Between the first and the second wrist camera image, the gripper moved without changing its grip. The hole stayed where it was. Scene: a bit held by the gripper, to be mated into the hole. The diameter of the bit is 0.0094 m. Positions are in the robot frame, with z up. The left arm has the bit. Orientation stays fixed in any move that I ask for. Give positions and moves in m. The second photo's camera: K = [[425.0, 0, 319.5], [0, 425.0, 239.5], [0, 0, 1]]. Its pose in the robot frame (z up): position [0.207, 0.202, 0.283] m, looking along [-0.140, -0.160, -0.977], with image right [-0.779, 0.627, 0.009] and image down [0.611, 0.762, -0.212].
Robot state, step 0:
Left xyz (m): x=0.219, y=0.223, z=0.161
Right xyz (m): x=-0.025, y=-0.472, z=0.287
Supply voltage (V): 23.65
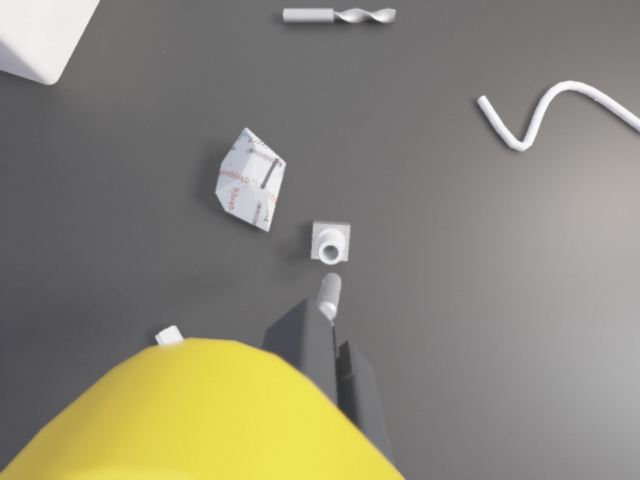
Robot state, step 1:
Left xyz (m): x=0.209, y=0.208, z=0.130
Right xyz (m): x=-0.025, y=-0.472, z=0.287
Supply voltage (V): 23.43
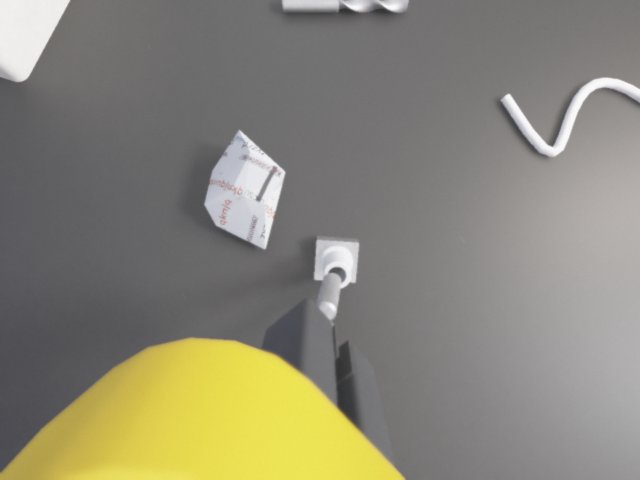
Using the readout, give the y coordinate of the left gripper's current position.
0.208 m
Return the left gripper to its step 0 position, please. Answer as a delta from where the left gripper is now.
x=0.010, y=0.015, z=0.031
